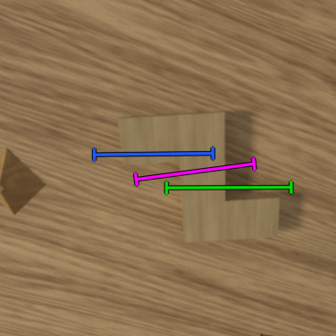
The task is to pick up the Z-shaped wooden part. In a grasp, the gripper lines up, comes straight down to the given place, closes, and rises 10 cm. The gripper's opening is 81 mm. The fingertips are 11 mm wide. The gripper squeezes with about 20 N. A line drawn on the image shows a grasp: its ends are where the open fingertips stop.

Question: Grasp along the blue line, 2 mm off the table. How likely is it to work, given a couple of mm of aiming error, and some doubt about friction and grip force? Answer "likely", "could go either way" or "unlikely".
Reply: unlikely
